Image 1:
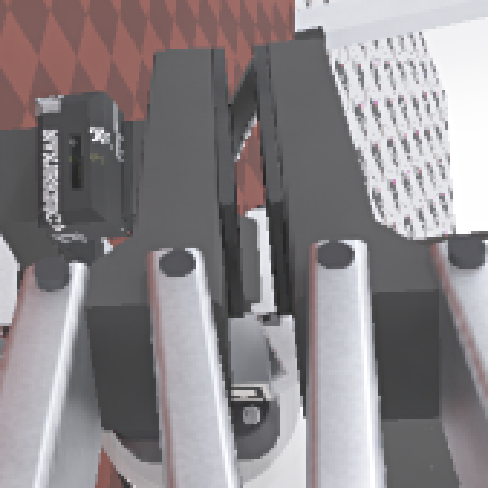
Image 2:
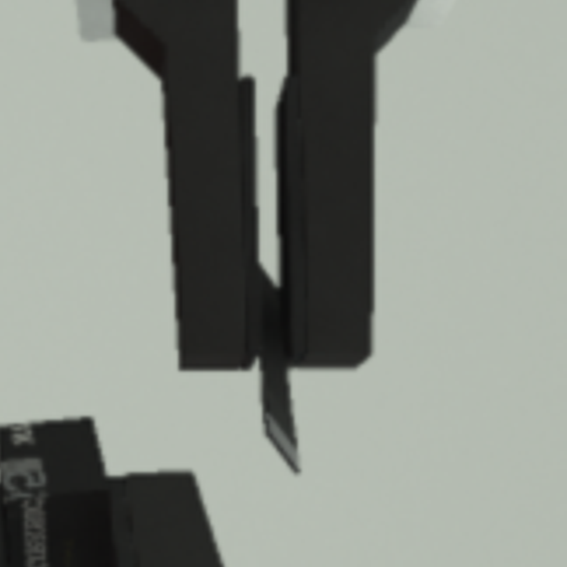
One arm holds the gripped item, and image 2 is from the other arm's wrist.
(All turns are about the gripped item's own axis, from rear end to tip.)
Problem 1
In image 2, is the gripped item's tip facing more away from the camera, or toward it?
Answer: Toward

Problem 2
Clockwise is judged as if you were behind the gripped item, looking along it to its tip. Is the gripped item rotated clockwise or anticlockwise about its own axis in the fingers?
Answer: Clockwise
